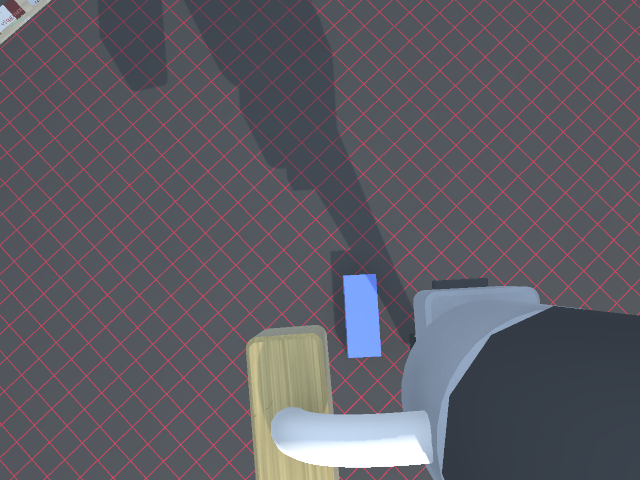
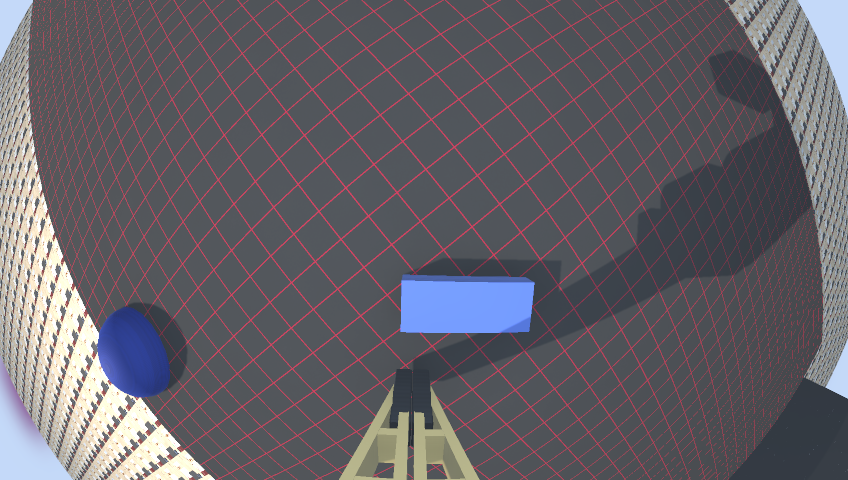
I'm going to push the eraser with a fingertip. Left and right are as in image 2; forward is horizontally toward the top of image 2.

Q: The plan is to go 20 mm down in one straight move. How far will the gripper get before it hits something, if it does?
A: About 6 mm
